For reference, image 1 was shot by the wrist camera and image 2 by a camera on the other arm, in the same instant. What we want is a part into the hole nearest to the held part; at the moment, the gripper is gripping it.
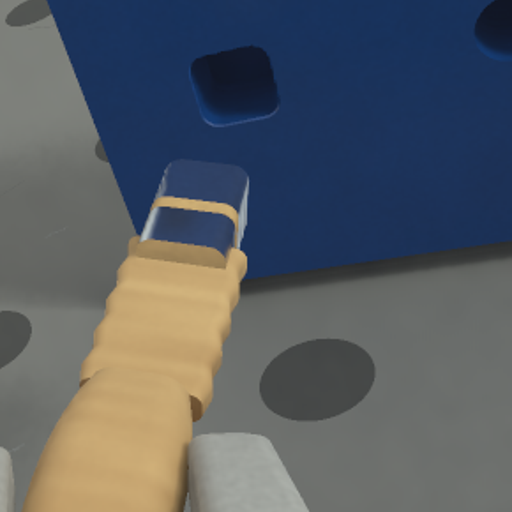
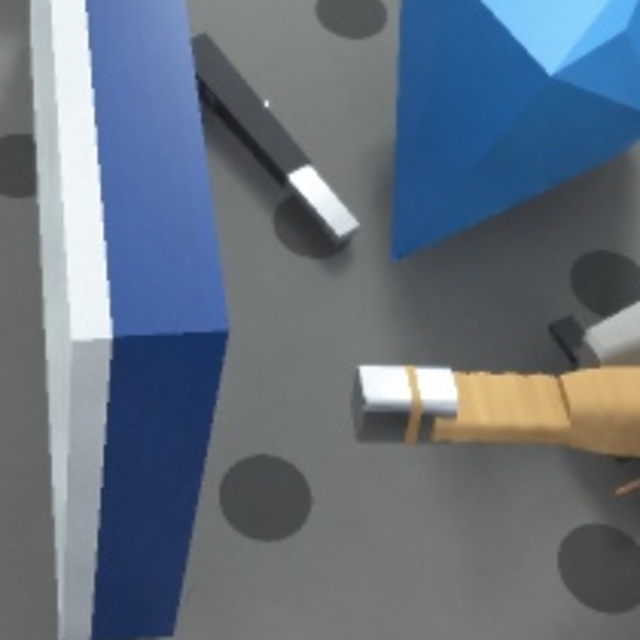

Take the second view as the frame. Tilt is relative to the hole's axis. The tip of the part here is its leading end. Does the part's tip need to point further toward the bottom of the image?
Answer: Yes
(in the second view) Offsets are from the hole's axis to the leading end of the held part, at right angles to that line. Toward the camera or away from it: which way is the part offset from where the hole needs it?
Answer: Toward
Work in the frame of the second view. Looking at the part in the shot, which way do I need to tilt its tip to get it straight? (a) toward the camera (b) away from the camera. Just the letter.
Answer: a
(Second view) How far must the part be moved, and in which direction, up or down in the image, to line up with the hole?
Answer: 1.3 mm down
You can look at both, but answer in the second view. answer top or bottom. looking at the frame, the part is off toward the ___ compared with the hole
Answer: top
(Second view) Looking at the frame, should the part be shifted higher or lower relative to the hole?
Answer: Lower
